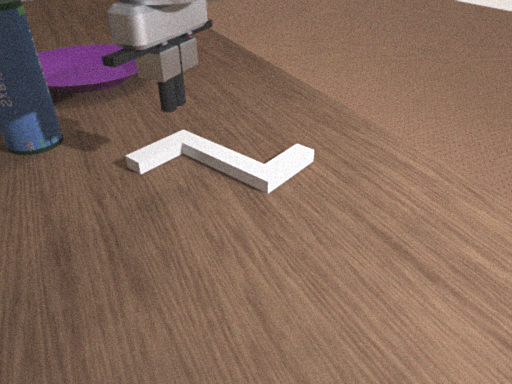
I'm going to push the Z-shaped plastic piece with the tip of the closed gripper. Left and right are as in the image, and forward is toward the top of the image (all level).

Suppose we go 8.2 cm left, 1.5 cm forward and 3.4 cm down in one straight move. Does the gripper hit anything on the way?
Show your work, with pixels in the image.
Path of the gripper's tip: [174, 106] to [93, 133]
Height above the table: 6.0 cm to 2.6 cm
Nothing is in the way.
Answer: No
